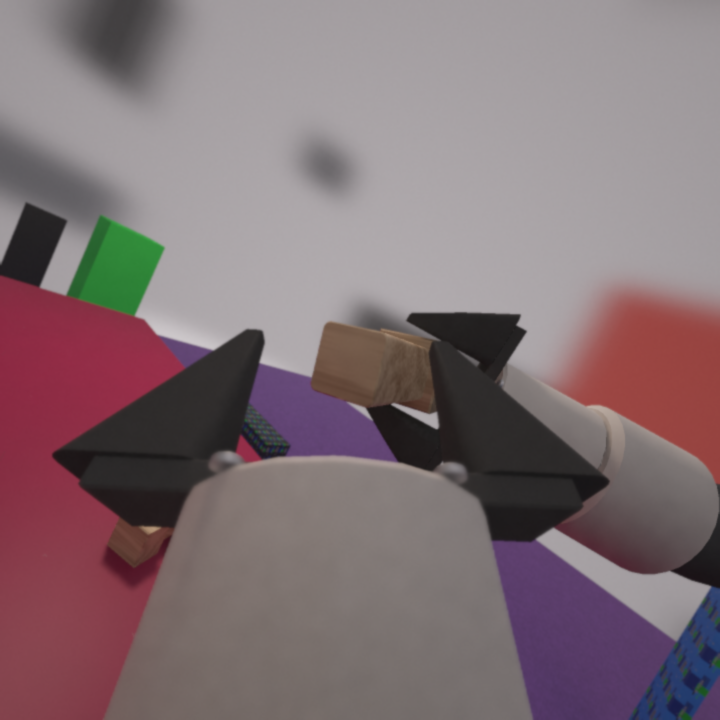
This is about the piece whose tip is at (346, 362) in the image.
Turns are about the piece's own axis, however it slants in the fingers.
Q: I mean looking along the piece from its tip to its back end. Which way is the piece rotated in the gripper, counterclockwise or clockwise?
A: counterclockwise

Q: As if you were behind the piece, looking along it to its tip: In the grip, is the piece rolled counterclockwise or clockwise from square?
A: clockwise

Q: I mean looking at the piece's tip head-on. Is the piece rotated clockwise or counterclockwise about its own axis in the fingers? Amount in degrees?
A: 17 deg counterclockwise

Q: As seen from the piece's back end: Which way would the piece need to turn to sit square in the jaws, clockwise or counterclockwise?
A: counterclockwise

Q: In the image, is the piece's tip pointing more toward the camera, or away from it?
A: toward
